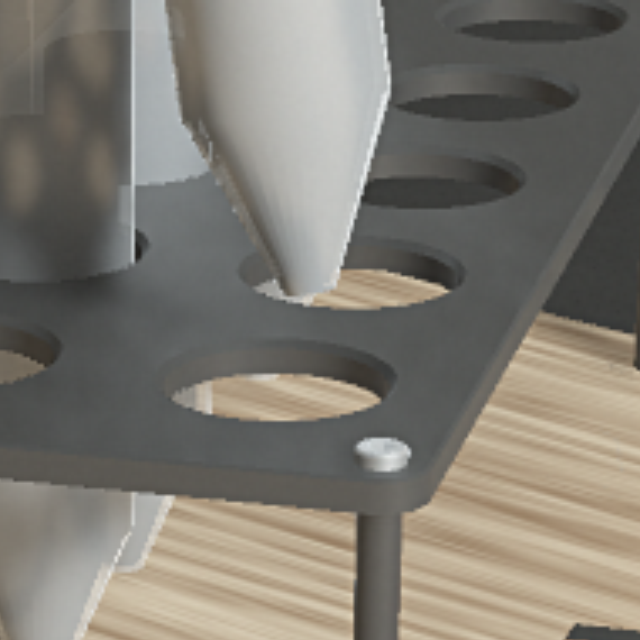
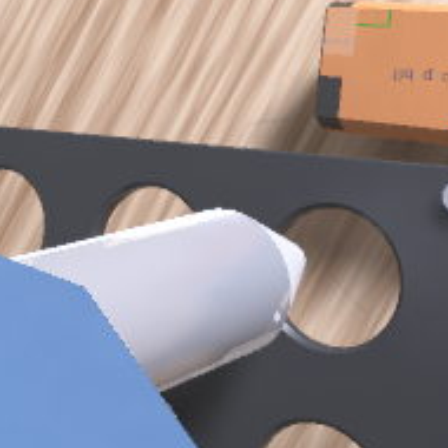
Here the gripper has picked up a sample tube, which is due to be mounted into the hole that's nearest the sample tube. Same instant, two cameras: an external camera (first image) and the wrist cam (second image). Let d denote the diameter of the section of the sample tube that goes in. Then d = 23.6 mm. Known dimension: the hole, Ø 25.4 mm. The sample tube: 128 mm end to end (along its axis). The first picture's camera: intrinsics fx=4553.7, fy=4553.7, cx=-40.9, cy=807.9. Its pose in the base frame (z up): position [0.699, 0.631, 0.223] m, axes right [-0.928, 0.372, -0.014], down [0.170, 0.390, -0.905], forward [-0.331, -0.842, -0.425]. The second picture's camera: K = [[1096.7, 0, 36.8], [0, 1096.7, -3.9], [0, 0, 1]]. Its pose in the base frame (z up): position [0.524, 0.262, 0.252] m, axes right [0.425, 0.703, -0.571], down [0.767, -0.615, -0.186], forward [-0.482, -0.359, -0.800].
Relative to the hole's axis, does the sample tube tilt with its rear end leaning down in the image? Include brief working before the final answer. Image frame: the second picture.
Leading end at (290, 259)
30 mm back along its center line: (197, 290)
If it were straight, that would be at (217, 260)
The difference has a component of 29.3 px down in the image
At about 6.47 px/mm, that's 29.3 / 6.47 = 4.5 mm
Its rear end leans asin(4.5 / 30) = 9° that way, so its leading end points up in the image
=> Yes
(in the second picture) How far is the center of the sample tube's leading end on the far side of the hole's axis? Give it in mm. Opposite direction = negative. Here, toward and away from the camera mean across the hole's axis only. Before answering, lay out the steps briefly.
The second picture: leading end at (290, 259), hole at (329, 277)
The first picture: leading end at (309, 289), hole at (276, 378)
Let g be the gap along the axis, d the offset away from the second picture's camera, and s the offset downward in the second picture
s ≈ -3.4 mm
In the second picture it looks 6.4 mm out along the axis: 0.35 g + 0.94 d + 0.02 s = 6.4
In the first picture it looks 9.9 mm out along the axis: 0.94 g + 0.34 d + 0.02 s = 9.9
Solving: g = 9.4 mm, d = 3.4 mm
=> 3.4
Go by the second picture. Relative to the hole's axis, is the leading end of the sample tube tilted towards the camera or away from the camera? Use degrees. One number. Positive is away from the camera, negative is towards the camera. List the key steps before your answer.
If it were straight, the sample tube would be seen about 22° from end-on
It's seen about 31° from end-on
Its rear end leans 31 - 22 = 9° away from the camera, so its leading end points towards the camera
=> -9
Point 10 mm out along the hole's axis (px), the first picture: (277, 293)
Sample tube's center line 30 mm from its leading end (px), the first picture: (275, 22)
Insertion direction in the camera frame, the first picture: [0.01, 0.91, 0.42]
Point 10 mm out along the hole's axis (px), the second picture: (309, 278)
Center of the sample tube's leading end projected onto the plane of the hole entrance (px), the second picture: (309, 259)
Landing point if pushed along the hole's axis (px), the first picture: (307, 369)
